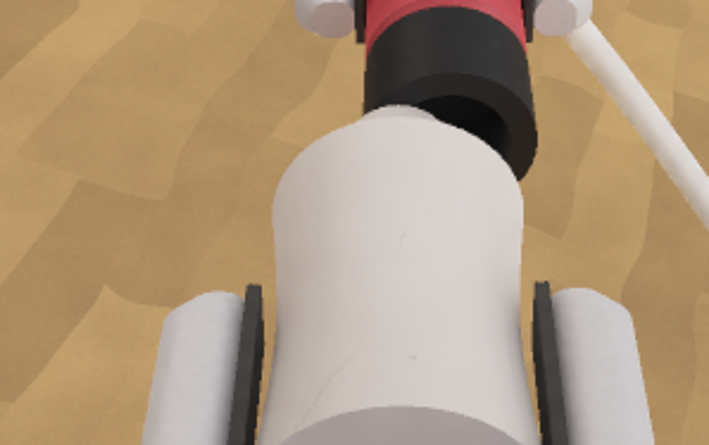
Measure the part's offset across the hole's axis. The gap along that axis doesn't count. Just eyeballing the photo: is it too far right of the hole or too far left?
It's too far left.
